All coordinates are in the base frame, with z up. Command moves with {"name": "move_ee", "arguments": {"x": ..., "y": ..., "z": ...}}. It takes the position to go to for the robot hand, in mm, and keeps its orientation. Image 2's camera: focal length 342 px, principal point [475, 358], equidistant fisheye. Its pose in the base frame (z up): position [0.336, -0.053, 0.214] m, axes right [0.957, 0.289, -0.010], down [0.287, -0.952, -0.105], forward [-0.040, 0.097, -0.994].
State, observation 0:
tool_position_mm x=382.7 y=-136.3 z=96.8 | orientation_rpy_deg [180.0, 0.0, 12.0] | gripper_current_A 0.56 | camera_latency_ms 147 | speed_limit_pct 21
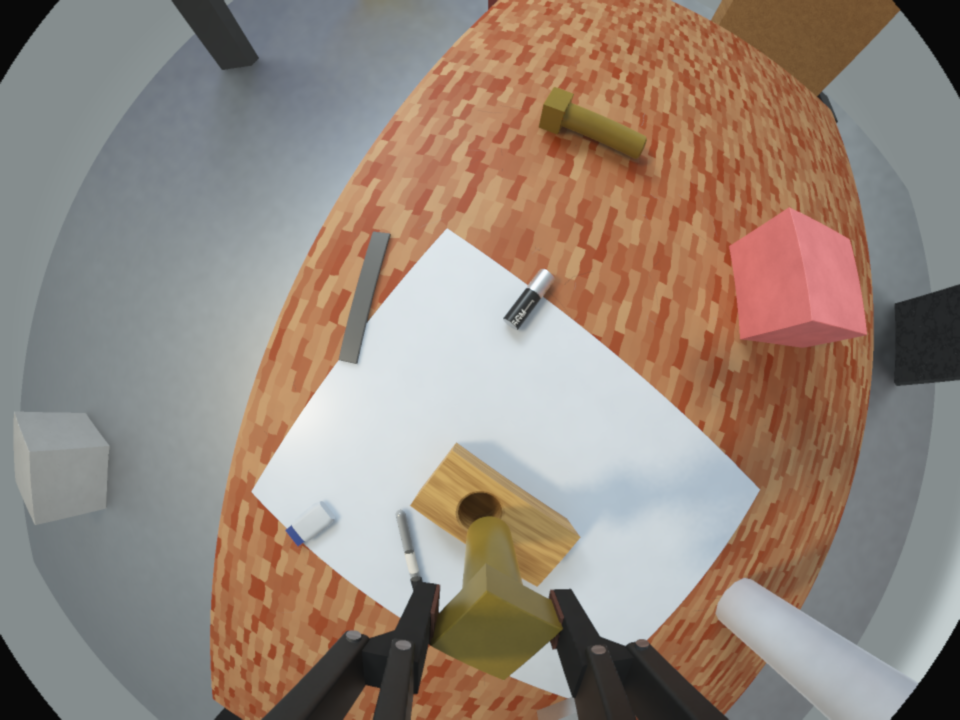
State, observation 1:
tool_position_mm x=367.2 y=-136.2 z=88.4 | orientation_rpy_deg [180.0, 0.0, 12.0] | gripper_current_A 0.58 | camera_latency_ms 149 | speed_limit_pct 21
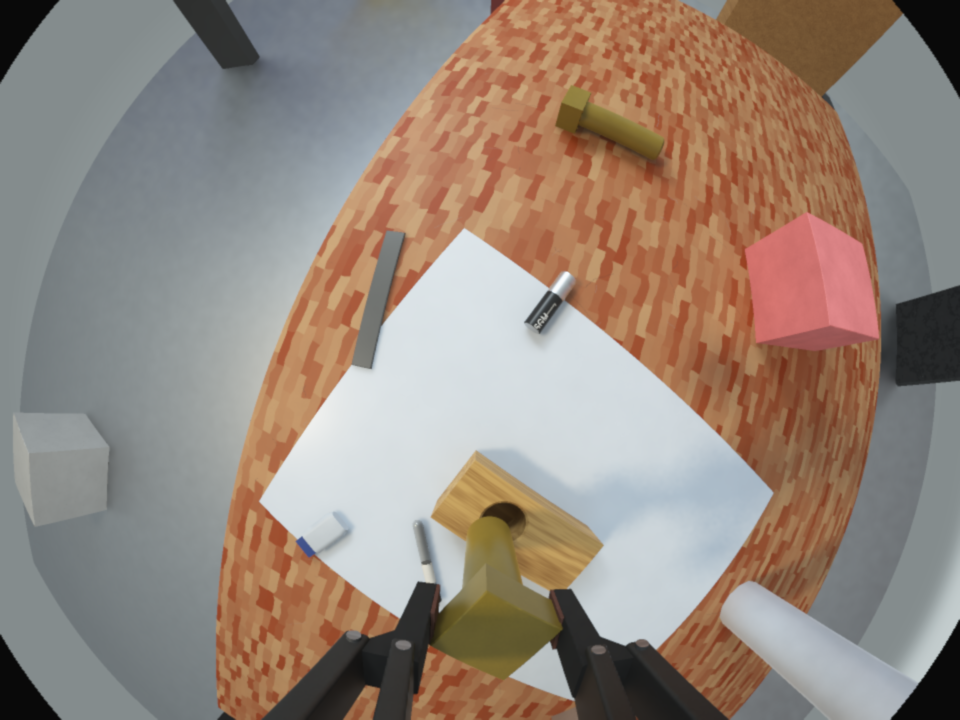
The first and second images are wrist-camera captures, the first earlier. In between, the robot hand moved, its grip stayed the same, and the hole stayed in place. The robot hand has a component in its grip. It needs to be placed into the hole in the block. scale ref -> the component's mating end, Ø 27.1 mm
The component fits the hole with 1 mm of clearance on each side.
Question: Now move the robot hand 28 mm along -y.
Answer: {"name": "move_ee", "arguments": {"x": 367.2, "y": -164.2, "z": 88.4}}
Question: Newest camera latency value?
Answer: 149 ms
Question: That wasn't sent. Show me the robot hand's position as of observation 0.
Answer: x=382.7 y=-136.3 z=96.8
